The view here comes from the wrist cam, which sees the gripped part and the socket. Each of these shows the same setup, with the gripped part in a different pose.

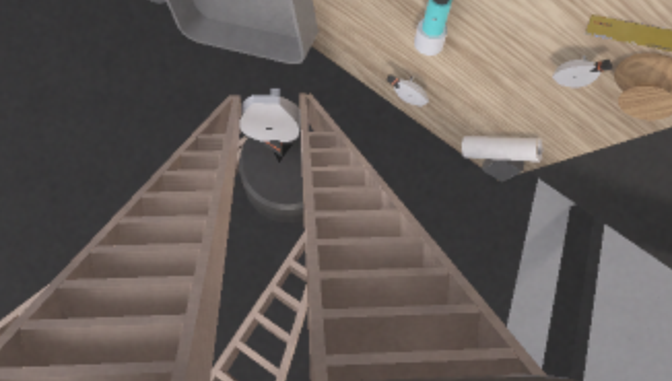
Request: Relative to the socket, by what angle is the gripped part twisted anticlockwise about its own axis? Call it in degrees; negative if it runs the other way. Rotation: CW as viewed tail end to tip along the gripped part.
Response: 30
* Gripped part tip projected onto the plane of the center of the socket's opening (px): (276, 147)

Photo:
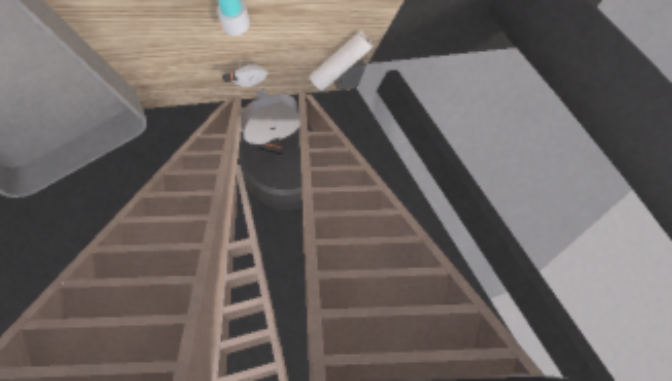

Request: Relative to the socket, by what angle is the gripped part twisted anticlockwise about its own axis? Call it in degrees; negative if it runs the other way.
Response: 3
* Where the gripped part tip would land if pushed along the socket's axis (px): (273, 146)

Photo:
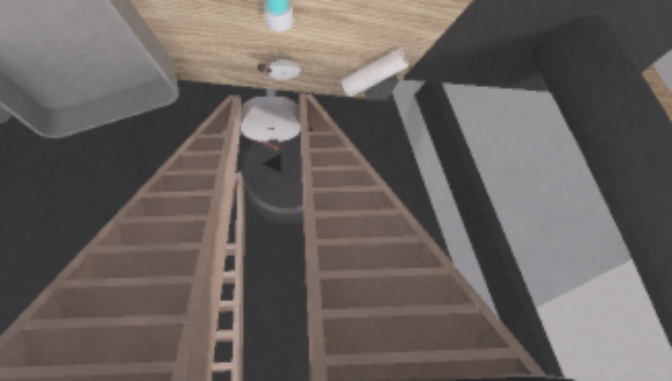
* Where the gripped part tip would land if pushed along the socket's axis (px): (275, 163)

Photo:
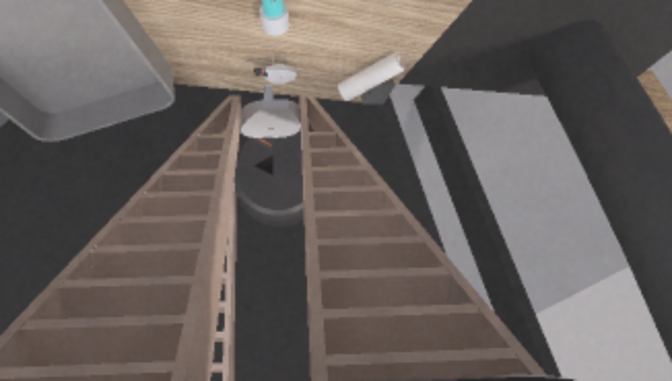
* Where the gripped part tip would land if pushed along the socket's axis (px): (266, 160)

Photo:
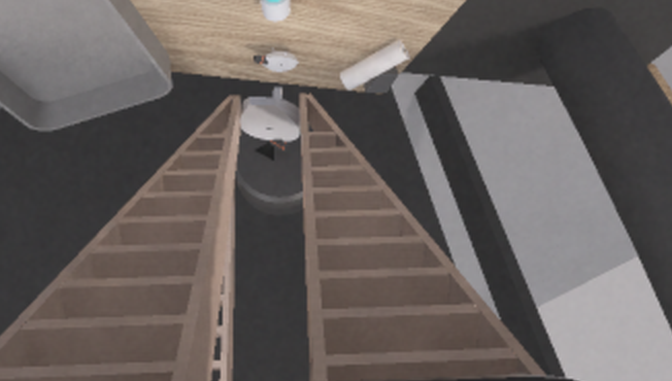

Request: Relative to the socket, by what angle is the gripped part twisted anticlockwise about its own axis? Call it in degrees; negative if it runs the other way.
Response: -8
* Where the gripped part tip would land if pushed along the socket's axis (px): (282, 149)

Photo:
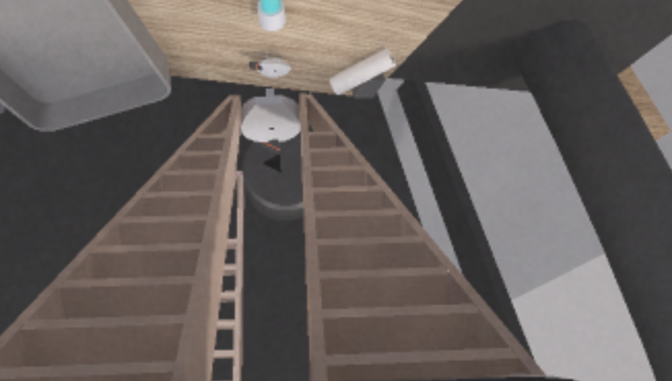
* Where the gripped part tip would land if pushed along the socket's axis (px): (273, 173)

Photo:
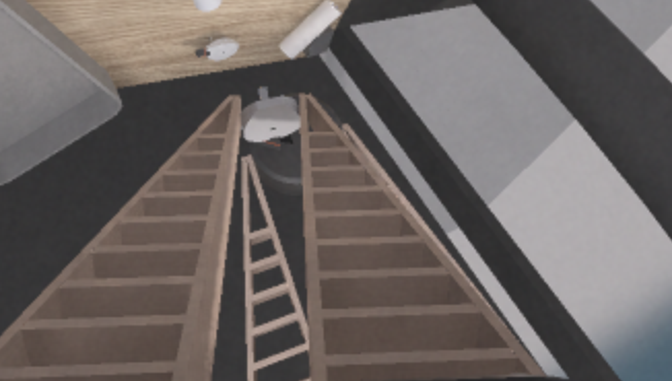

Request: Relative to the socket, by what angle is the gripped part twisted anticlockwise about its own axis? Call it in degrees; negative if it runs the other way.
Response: -5
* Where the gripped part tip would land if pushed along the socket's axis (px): (272, 146)

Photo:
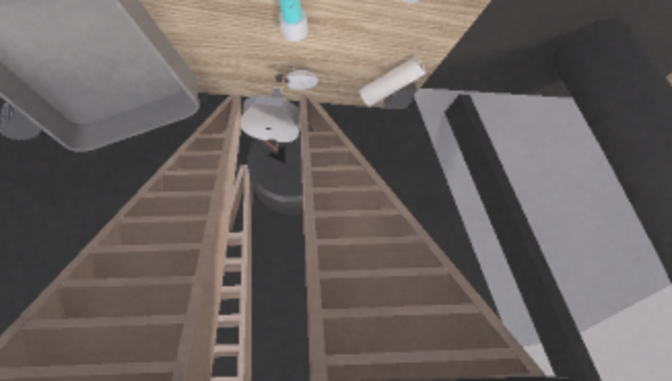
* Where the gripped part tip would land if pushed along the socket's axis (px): (279, 171)
